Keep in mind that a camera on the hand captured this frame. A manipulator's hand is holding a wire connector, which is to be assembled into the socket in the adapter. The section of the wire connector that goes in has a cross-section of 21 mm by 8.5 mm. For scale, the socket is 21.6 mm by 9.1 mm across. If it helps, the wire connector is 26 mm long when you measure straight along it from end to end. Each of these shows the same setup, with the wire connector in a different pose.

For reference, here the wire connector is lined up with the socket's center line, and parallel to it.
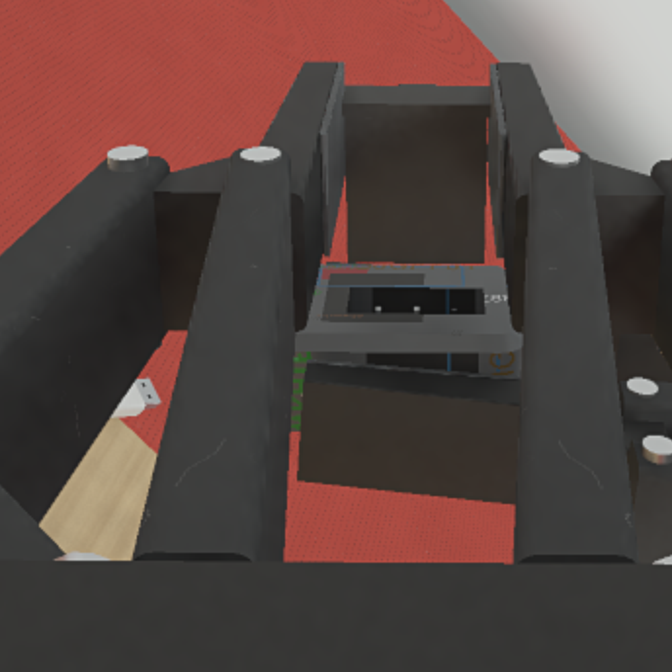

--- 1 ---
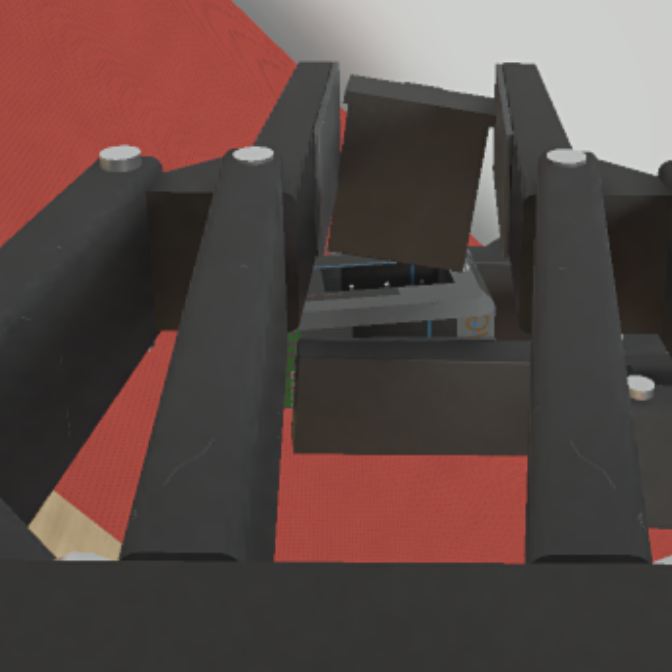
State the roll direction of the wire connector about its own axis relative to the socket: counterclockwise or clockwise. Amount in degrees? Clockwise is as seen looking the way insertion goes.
12 degrees clockwise
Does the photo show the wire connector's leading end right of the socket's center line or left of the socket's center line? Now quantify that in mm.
1.6 mm right
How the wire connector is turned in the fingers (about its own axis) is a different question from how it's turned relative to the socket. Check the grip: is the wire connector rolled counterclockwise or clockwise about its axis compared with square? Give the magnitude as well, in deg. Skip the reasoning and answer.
2 degrees clockwise

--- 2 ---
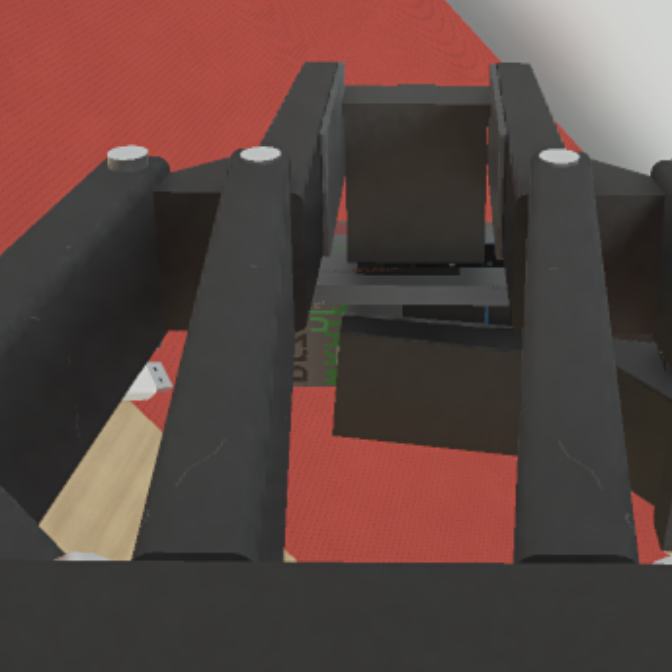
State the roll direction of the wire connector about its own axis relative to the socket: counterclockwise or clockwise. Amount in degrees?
0 degrees
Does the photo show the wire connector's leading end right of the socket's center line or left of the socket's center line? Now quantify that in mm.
5.6 mm left
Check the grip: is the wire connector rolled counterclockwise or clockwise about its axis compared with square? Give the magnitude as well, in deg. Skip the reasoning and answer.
0 degrees

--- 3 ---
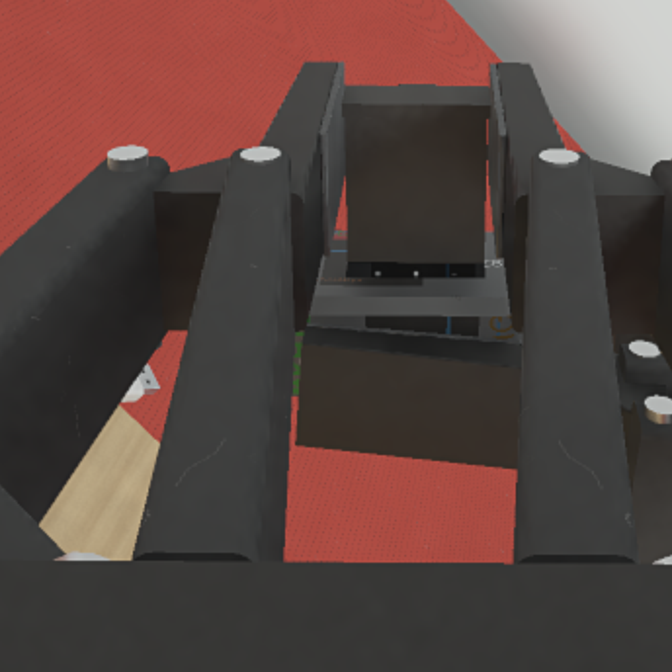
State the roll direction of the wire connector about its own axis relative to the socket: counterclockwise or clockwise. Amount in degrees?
0 degrees
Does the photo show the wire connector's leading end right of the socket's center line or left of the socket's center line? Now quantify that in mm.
0.0 mm
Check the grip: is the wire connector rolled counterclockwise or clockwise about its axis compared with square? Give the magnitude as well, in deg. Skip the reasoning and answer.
0 degrees

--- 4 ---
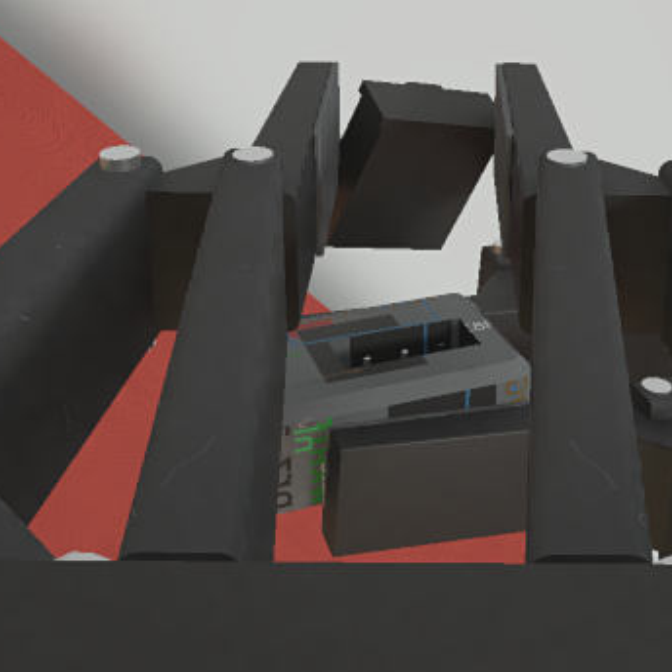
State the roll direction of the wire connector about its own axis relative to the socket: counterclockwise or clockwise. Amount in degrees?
6 degrees counterclockwise
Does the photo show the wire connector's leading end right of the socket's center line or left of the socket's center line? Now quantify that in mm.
4.5 mm left
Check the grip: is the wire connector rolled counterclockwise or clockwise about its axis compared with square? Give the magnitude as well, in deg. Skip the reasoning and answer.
25 degrees counterclockwise

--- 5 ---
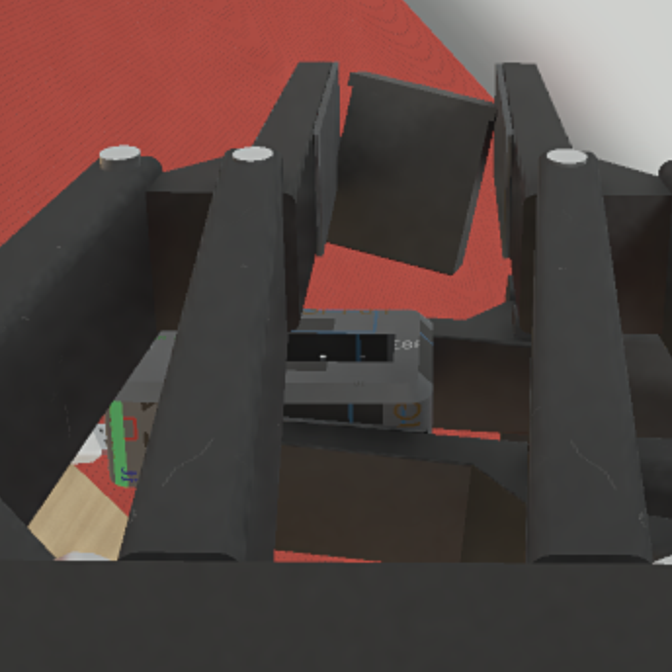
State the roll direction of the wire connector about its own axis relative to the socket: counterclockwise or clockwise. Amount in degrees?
12 degrees clockwise
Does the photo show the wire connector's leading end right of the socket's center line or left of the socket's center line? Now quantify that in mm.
10.6 mm right
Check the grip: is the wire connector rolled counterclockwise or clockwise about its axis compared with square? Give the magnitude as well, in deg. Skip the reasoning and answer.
11 degrees clockwise

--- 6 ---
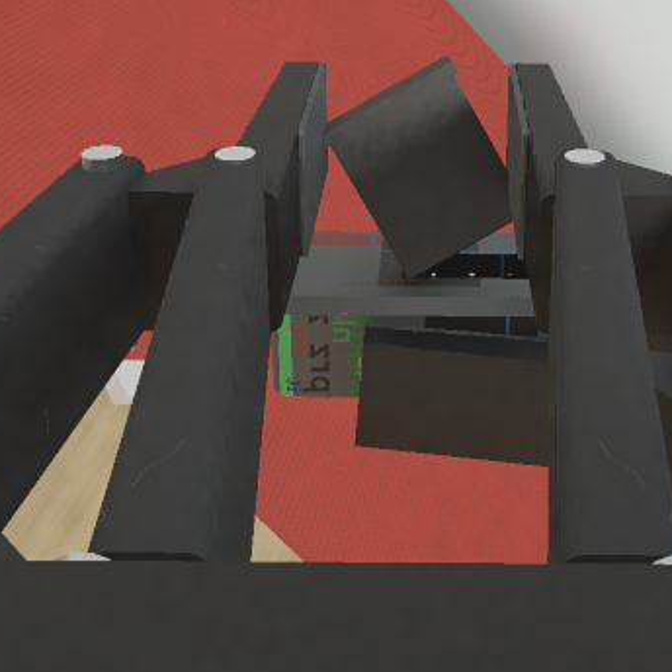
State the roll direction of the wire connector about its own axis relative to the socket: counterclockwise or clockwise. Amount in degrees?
8 degrees counterclockwise
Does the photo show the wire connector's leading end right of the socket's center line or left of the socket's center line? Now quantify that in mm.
0.8 mm left
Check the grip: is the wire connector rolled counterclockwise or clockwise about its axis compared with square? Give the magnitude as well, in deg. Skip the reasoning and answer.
6 degrees counterclockwise

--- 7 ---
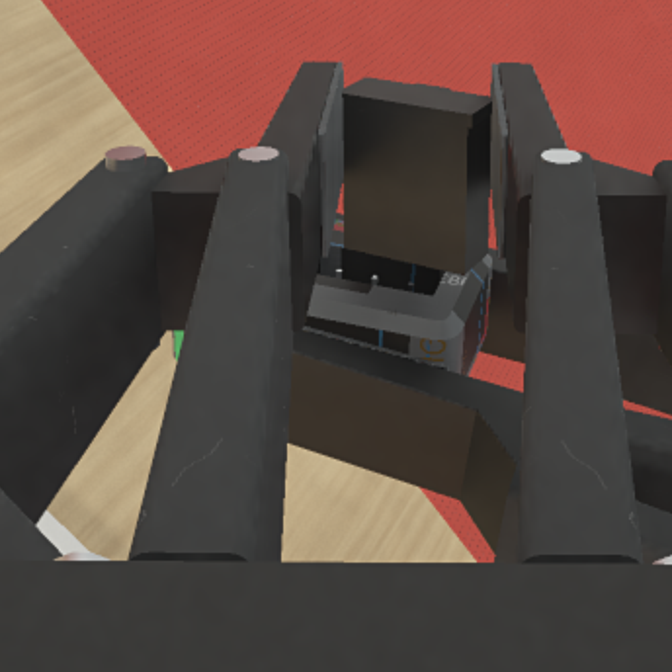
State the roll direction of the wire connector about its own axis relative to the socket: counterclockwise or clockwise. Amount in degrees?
12 degrees clockwise
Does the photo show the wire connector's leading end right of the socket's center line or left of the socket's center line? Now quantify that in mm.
6.3 mm right
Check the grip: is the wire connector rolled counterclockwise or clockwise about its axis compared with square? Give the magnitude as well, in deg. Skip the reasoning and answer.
26 degrees clockwise
